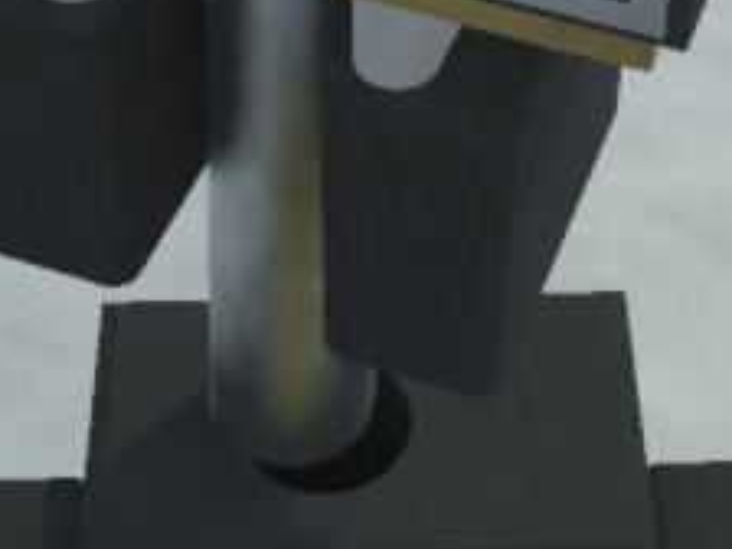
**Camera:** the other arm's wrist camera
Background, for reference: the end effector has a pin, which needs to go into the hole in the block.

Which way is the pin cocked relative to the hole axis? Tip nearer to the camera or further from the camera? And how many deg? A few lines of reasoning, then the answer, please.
Tip at (291, 395)
30 mm back along its center line: (302, 65)
If it were straight, that would be at (274, 56)
The difference has a component of 9.4 px nearer to the camera
At about 13.19 px/mm, that's 9.4 / 13.19 = 0.7 mm
Its rear end leans asin(0.7 / 30) = 1° that way, so its tip points further from the camera
Answer: Further, 1°

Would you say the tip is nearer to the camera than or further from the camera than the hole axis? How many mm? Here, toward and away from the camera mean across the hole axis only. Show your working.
Tip at (291, 395), hole at (326, 421)
Gap along the axis ≈ 1.5 mm
Pushed straight in, it lands at (292, 409)
Its miss has a component of 13.3 px further from the camera
Scale that way ≈ 13.16 px/mm
Offset = 13.3 / 13.16 = 1.0 mm
Answer: Further, 1.0 mm

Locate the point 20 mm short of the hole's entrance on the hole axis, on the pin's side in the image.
(319, 210)

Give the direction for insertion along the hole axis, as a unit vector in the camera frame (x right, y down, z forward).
[-0.02, 0.75, 0.66]

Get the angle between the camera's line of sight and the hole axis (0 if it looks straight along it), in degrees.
36°

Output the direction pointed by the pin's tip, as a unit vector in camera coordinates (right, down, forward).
[-0.07, 0.74, 0.67]

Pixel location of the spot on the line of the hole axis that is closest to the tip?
(326, 407)
